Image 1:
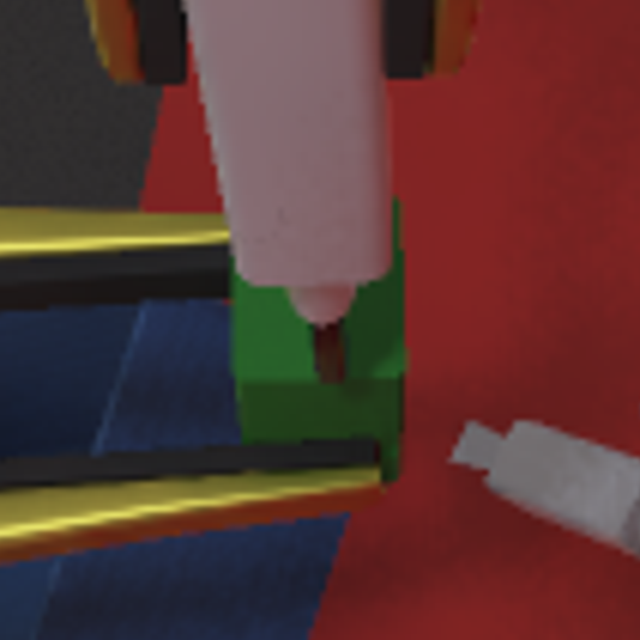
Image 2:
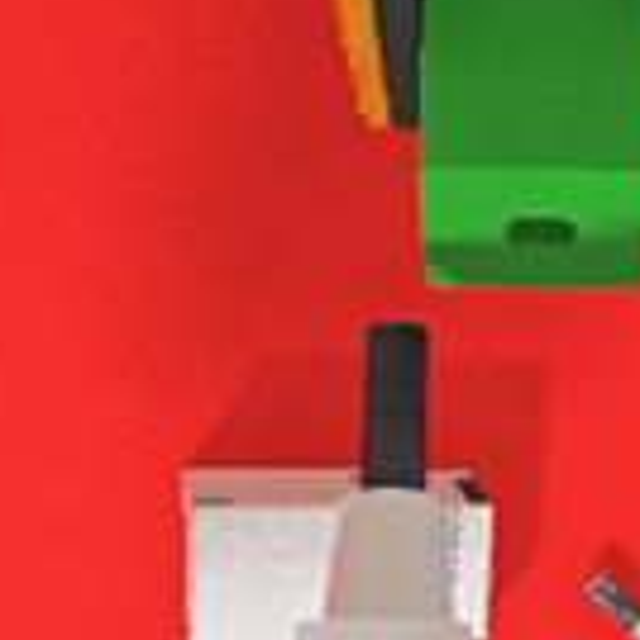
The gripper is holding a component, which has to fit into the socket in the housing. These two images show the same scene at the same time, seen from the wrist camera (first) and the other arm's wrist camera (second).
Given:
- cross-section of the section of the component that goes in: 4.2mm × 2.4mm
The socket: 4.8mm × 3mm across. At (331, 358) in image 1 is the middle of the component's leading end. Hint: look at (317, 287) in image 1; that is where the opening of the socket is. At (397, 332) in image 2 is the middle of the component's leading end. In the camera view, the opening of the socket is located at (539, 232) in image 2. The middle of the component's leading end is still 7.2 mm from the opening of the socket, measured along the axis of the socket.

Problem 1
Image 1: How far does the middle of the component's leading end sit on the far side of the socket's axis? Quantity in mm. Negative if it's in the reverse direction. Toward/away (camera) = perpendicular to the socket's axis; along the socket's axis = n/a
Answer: -9
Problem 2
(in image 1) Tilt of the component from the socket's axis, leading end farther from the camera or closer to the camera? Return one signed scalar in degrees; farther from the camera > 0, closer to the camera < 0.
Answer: 0
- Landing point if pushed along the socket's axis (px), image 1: (332, 398)
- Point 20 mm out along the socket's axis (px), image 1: (313, 155)
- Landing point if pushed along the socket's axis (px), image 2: (400, 238)
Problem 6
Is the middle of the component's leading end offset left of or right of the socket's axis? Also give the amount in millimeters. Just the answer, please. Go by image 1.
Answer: Right, 1 mm
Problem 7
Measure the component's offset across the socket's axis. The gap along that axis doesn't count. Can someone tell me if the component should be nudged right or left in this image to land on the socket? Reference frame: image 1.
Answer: It should be nudged left.
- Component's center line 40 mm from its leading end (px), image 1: (295, 60)
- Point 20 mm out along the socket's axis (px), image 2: (539, 504)
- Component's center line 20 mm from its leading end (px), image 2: (389, 607)
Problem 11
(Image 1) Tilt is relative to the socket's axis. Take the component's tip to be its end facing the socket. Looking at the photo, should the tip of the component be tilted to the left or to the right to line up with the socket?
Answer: To the left.
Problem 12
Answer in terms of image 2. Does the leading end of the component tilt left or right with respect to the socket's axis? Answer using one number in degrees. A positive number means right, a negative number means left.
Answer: 0
